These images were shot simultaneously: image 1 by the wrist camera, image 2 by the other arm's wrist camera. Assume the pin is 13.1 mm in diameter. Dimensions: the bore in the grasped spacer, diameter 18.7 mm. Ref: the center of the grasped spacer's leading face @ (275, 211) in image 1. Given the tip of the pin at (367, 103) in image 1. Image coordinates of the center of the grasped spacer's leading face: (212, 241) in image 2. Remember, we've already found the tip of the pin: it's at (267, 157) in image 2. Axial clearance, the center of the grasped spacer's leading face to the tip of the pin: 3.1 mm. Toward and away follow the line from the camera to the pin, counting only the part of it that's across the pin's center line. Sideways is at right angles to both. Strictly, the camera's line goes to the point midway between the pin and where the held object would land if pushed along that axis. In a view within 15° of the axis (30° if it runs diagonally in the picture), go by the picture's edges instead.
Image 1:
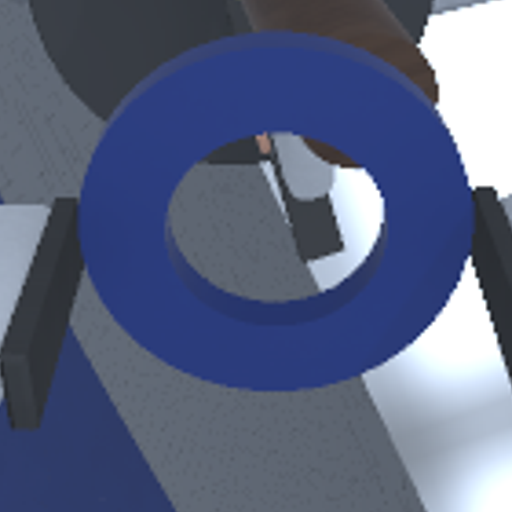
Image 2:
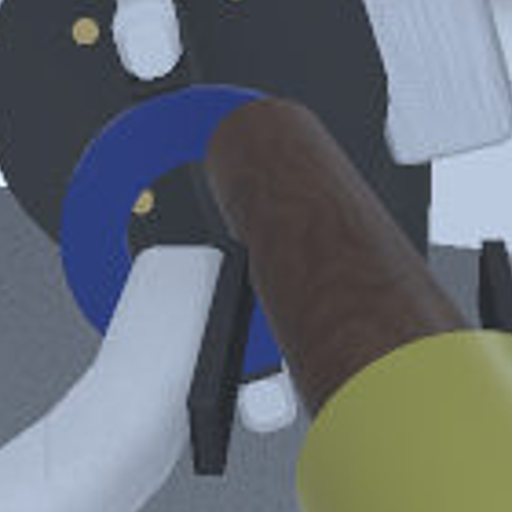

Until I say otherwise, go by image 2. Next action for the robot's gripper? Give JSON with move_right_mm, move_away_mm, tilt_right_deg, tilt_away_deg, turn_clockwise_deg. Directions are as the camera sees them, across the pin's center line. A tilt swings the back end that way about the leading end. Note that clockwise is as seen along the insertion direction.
{"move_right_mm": 9.1, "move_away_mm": -7.9, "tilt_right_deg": -3, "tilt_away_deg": -10, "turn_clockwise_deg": 0}
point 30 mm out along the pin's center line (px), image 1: (486, 305)
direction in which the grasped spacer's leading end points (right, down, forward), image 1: [0.01, -0.32, 0.95]
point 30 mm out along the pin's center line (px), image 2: (218, 70)
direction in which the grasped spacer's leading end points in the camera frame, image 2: [0.19, 0.20, -0.96]
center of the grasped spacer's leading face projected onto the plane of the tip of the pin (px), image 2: (217, 254)
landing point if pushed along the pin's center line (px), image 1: (269, 194)

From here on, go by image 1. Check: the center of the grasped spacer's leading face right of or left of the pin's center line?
left

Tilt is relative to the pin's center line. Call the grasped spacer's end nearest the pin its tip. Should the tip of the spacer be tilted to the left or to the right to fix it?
The tip should be tilted to the left.

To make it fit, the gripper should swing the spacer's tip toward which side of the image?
Left

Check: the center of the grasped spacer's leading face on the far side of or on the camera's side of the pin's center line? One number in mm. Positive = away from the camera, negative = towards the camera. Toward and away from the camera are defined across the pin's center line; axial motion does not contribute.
4.2

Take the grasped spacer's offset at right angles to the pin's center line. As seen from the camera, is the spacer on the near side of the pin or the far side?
far
